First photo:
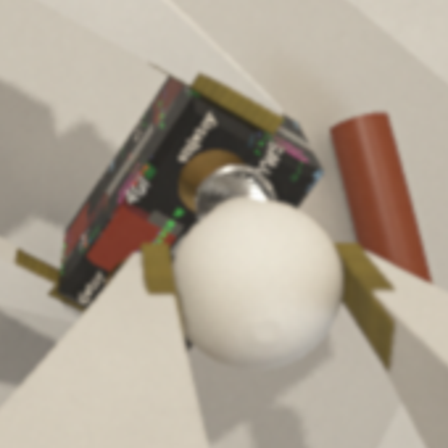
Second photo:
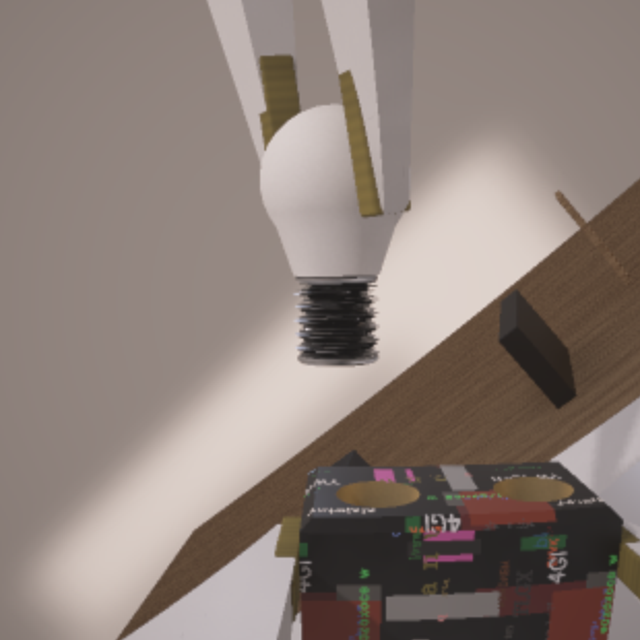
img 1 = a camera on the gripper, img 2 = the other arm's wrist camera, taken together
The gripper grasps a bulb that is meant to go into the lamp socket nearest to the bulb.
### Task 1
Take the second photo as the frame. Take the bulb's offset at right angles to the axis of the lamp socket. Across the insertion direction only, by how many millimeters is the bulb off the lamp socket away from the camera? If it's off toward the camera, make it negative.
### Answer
-4.1 mm

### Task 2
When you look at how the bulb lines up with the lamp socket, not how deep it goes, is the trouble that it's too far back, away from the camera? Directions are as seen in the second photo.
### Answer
No

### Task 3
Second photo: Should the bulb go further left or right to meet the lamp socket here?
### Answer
right

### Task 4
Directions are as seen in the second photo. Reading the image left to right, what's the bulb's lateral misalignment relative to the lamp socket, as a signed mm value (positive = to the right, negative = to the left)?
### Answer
-8.3 mm
